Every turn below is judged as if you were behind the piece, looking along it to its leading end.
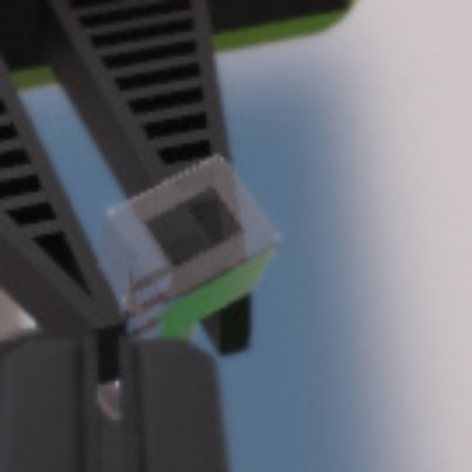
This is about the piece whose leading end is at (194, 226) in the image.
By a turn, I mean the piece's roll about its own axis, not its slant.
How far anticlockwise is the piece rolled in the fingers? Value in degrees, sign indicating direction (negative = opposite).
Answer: -15.8
